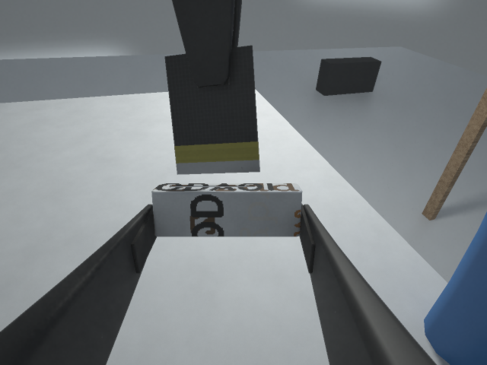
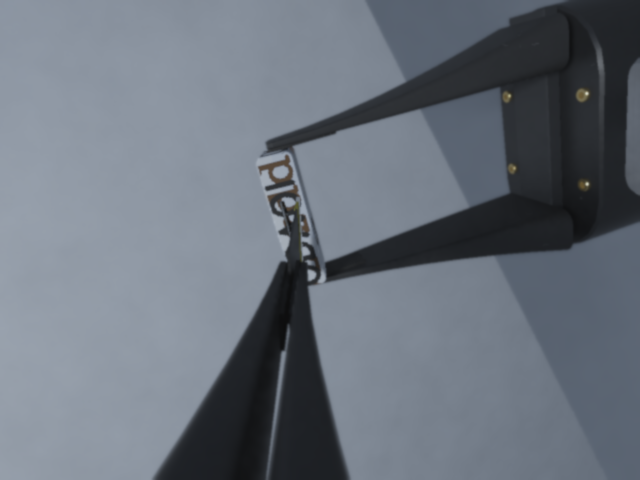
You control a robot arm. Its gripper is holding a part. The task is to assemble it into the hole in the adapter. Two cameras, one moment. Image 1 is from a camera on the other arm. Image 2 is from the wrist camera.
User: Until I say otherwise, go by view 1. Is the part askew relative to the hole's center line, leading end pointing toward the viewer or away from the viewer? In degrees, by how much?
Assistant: 4° toward
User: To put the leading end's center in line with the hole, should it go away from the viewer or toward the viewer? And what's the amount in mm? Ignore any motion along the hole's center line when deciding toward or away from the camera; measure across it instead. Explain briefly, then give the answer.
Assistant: View 1: leading end at (217, 173), hole at (211, 186)
View 2: leading end at (300, 237), hole at (293, 240)
Let g be the gap along the axis, d the offset away from view 1's camera, and s the offset to the right in view 1
s ≈ 2.1 mm
In view 1 it looks 4.4 mm out along the axis: 0.97 g + 0.25 d = 4.4
In view 2 it looks 2.2 mm across the axis (right is positive): -0.89 d - 0.46 s = 2.2
Solving: g = 5.5 mm, d = -3.6 mm
Final answer: 3.6 mm away
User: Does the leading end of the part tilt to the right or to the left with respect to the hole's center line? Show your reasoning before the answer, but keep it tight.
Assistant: Leading end at (217, 173)
20 mm back along its center line: (212, 113)
If it were straight, that would be at (216, 113)
The difference has a component of 3.6 px to the left
At about 3.06 px/mm, that's 3.6 / 3.06 = 1.2 mm
Its rear end leans asin(1.2 / 20) = 3° that way, so its leading end points to the right
Final answer: Right
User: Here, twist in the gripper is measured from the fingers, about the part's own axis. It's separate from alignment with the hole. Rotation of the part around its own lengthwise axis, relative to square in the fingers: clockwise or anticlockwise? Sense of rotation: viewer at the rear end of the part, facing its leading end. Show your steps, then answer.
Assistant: Across its leading end, its midline runs from (178, 174) to (259, 171)
Square in the fingers, that would run from (179, 174) to (259, 172)
So it's rolled about 2° anticlockwise
Final answer: Anticlockwise
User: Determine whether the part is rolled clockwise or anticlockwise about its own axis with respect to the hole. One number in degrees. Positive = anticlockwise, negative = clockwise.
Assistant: -12
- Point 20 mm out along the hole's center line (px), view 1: (210, 129)
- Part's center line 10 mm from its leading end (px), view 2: (298, 250)
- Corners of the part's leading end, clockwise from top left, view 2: (296, 197), (299, 197), (303, 273), (300, 273)
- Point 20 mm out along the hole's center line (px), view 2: (291, 263)
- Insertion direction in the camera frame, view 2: [-0.04, -0.36, 0.93]
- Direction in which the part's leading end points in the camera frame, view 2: [-0.01, -0.43, 0.90]
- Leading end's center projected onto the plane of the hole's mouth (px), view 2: (300, 231)
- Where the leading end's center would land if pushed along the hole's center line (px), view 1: (217, 188)
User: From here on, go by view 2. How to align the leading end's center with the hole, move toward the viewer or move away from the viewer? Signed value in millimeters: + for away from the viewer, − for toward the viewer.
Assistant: 3.5
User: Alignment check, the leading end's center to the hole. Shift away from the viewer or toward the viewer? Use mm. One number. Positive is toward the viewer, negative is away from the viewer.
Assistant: -3.5
